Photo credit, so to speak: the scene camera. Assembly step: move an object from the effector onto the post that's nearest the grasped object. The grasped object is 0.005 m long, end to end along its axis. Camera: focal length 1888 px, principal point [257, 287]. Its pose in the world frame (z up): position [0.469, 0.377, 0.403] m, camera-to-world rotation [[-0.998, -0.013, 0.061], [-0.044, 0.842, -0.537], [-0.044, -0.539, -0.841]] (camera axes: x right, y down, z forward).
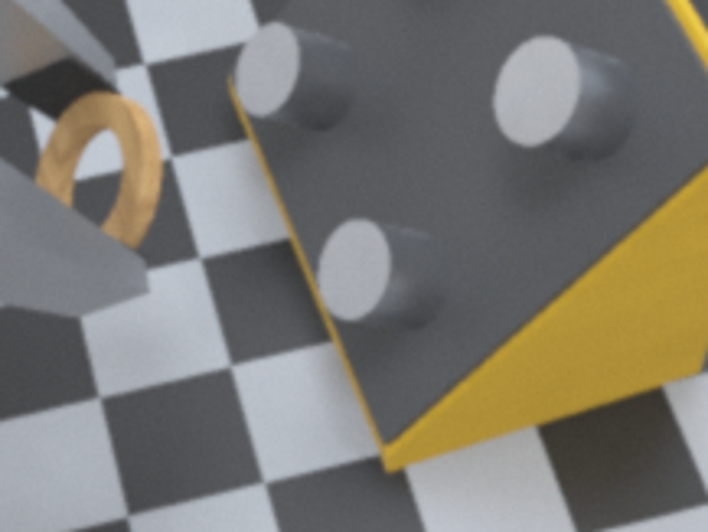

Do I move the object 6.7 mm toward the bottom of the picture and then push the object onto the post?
Yes. It's already straight, so go ahead.
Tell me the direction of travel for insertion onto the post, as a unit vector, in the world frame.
[-0.71, -0.27, -0.65]
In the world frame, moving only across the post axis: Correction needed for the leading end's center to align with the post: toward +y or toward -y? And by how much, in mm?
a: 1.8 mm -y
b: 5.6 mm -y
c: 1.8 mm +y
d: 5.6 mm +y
d
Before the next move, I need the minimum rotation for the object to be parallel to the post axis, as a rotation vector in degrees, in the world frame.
[0, 0, 0]
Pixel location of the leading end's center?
[106, 185]
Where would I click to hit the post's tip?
[353, 269]
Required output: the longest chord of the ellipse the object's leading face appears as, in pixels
178
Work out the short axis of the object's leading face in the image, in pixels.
104
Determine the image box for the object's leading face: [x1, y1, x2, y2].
[53, 97, 162, 273]
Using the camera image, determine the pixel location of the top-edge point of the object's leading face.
[124, 97]
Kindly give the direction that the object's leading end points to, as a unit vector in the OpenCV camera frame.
[0.75, 0.14, 0.65]
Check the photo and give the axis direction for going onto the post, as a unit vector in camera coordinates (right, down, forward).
[0.75, 0.14, 0.65]
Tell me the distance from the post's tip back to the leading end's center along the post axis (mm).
68.8
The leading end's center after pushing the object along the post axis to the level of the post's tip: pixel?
[358, 239]
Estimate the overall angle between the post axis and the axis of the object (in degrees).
0
